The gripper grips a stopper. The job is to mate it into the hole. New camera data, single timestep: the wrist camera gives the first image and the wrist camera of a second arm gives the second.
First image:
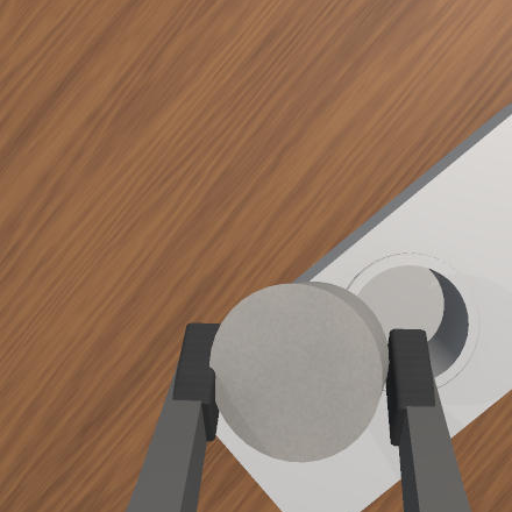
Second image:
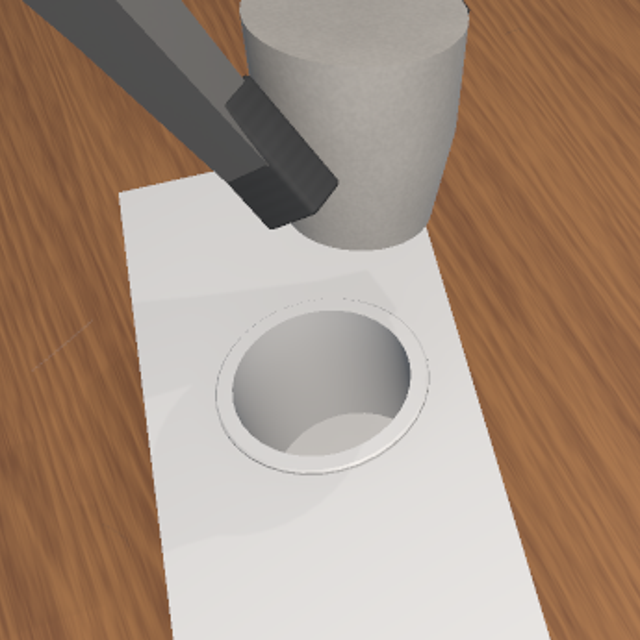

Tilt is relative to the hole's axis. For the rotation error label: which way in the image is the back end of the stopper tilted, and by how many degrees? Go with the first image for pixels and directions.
Left, 14°
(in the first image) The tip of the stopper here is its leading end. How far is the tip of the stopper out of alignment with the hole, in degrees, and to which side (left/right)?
14 degrees, right
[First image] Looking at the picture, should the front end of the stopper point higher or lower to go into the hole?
higher
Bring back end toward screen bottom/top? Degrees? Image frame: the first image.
Toward screen bottom, 2°
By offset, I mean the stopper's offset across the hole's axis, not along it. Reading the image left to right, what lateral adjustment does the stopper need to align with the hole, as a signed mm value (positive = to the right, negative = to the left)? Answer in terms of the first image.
+22.7 mm
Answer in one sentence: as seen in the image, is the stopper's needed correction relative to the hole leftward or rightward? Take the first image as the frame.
Its needed correction is rightward.
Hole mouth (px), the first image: (409, 324)
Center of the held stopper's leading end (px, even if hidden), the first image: (331, 342)
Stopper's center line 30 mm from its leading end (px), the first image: (299, 367)
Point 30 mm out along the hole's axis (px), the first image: (427, 348)
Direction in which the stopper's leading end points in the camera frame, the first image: [0.22, -0.02, 0.97]
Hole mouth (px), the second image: (321, 380)
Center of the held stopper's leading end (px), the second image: (358, 207)
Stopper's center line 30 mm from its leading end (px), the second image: (356, 41)
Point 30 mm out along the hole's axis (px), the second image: (285, 271)
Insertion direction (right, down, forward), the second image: [0.06, 0.46, 0.88]
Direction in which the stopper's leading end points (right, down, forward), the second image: [-0.08, 0.63, 0.77]
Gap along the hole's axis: 23.2 mm
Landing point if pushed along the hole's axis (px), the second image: (378, 294)
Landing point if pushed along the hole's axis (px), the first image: (329, 325)
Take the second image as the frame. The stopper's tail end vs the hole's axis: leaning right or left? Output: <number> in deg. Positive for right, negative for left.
11
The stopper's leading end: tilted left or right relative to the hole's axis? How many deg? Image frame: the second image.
Left, 11°
